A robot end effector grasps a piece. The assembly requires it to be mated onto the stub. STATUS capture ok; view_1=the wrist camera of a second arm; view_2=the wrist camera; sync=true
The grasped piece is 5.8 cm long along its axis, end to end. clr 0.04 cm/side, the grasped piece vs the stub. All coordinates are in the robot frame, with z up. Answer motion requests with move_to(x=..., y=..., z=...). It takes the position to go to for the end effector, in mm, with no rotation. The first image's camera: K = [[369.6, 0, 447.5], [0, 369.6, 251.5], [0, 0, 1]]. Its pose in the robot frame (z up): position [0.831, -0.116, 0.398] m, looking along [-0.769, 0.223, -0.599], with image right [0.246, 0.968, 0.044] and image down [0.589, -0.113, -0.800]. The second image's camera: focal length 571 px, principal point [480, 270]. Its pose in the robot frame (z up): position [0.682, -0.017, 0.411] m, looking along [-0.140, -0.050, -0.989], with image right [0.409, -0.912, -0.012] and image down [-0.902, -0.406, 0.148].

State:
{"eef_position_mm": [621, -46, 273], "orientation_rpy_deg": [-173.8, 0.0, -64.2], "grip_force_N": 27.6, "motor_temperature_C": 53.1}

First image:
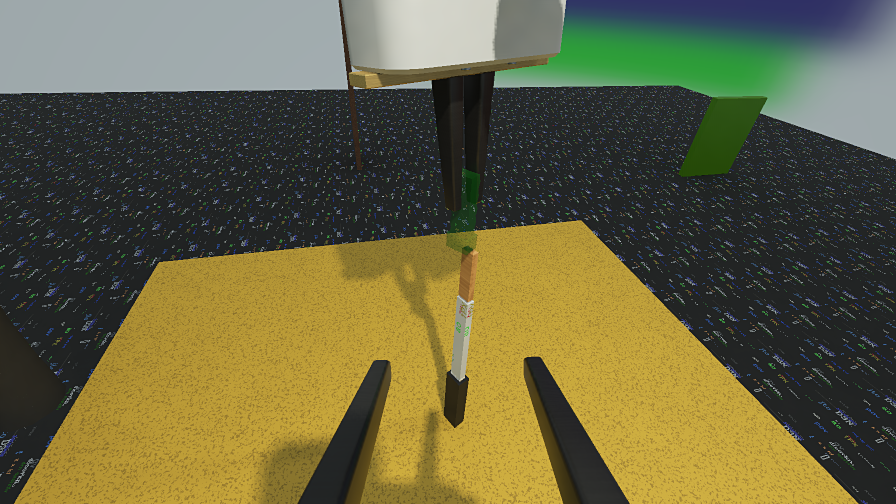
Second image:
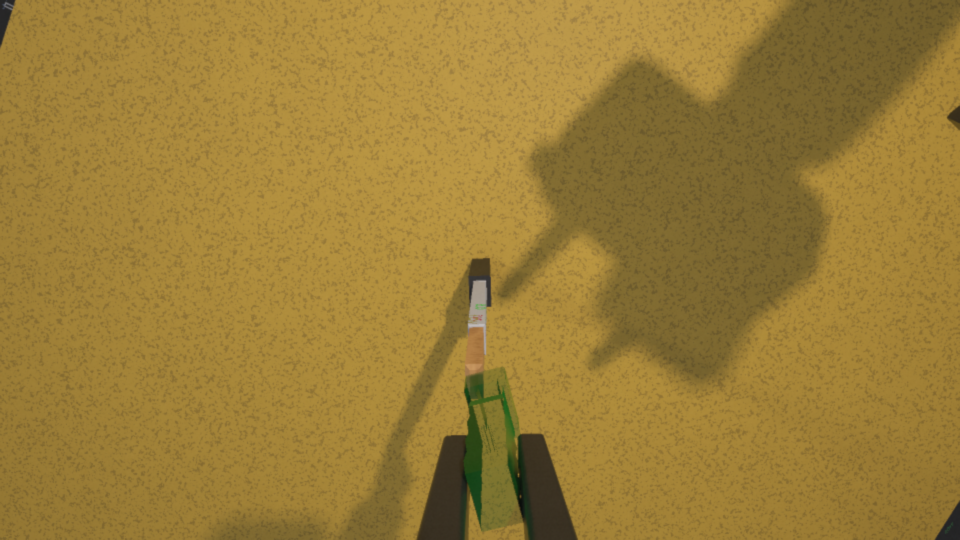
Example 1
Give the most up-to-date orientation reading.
[-173.8, 0.0, -64.2]

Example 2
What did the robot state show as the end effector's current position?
[621, -46, 273]
